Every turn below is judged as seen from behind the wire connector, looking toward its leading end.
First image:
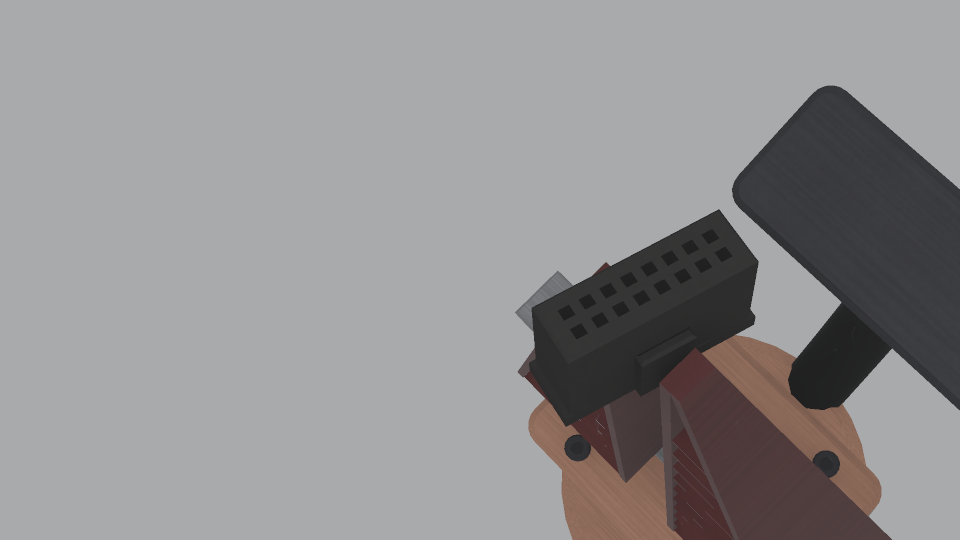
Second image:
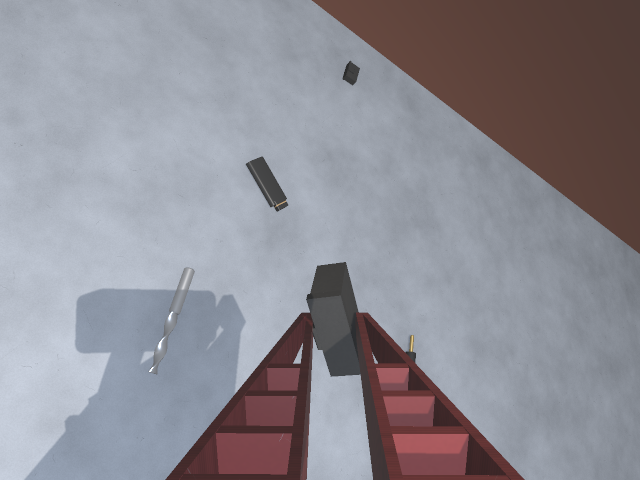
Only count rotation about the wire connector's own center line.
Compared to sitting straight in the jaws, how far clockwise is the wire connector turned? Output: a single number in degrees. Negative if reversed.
-13
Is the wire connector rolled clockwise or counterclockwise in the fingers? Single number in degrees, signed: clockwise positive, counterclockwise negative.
-13
